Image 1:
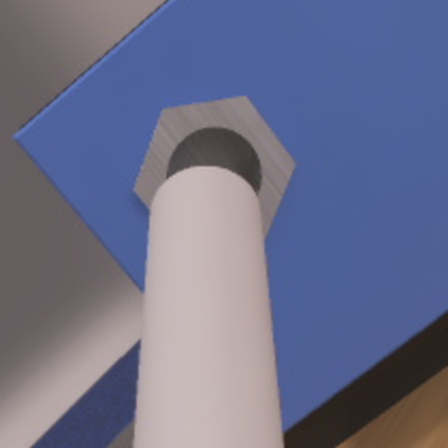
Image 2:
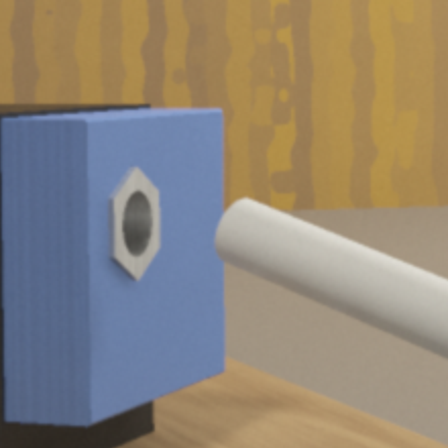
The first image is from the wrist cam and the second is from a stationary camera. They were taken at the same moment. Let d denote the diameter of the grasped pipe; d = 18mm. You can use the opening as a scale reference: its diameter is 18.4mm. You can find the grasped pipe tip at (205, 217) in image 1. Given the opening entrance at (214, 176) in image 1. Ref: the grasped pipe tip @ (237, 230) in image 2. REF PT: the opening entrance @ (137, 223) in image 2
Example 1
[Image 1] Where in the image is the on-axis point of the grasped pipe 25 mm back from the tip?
(206, 305)
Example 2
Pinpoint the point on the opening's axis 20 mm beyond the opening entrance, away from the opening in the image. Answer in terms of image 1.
(219, 188)
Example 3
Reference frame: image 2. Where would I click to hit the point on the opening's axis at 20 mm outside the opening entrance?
(204, 225)
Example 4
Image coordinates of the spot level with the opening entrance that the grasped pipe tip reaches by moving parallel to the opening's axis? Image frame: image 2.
(130, 228)
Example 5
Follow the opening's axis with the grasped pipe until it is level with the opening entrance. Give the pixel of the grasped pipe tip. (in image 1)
(199, 194)
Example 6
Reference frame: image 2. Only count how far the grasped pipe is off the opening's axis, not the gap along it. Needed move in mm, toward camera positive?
-4.2 mm
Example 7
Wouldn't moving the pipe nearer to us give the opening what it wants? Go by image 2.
No
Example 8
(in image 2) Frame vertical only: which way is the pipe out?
Toward the bottom
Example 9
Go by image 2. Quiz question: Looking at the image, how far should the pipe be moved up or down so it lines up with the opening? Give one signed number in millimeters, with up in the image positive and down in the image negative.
+1.2 mm
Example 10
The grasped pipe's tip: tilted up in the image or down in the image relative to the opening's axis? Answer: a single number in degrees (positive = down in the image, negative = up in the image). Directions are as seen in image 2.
-17
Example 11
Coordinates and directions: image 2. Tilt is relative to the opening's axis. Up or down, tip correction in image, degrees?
Down 17°
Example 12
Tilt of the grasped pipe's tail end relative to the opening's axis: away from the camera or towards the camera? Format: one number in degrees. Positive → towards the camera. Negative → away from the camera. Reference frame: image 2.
+14
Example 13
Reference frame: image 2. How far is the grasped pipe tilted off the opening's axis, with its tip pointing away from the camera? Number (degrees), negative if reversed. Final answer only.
+14
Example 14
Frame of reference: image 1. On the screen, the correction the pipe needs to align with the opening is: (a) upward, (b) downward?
(a) upward
